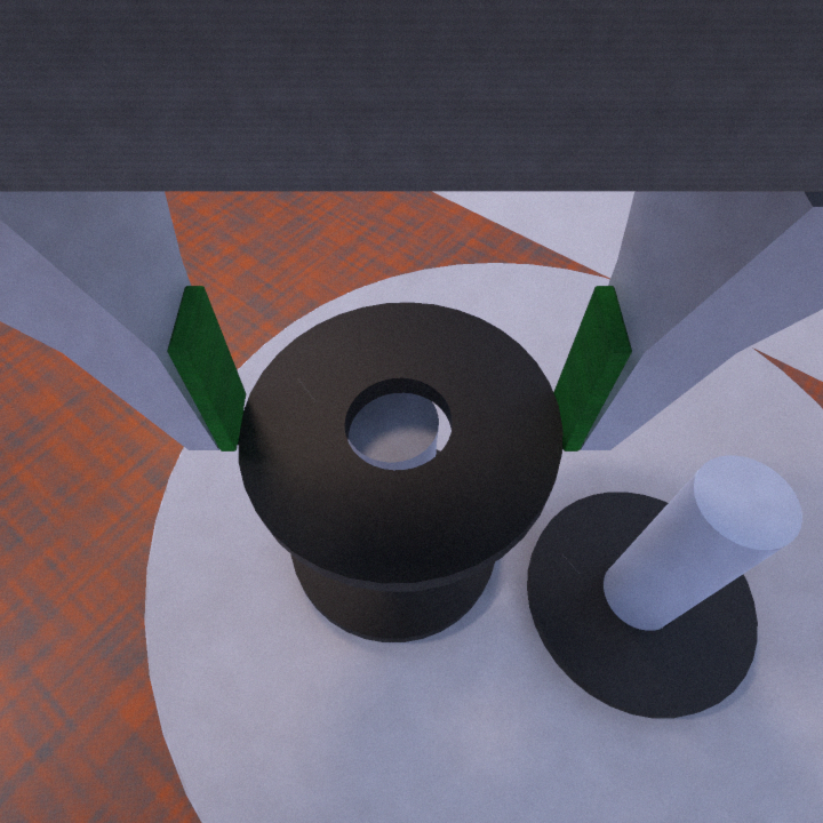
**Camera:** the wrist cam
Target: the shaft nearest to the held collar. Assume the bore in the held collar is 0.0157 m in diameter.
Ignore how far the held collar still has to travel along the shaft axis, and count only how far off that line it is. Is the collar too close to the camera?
Yes.

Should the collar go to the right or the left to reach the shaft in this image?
The left

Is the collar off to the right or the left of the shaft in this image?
The right

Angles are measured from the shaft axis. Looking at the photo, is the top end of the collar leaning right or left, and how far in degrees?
Left, 3°

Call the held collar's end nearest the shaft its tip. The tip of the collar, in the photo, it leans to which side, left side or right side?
right

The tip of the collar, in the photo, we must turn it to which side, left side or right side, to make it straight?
left
